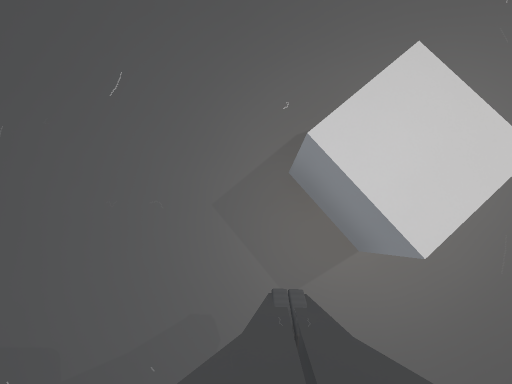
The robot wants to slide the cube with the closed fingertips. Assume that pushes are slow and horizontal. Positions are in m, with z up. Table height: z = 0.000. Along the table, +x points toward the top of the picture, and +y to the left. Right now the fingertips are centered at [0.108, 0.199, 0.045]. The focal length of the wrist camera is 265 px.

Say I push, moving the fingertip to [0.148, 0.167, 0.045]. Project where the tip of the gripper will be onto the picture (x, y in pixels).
[375, 186]

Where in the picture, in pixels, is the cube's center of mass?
[383, 164]

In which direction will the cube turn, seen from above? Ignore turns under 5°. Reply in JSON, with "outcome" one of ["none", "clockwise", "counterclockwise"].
{"outcome": "none"}

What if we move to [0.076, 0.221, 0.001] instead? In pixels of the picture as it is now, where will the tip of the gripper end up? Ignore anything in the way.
[230, 356]

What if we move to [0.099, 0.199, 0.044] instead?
[286, 336]
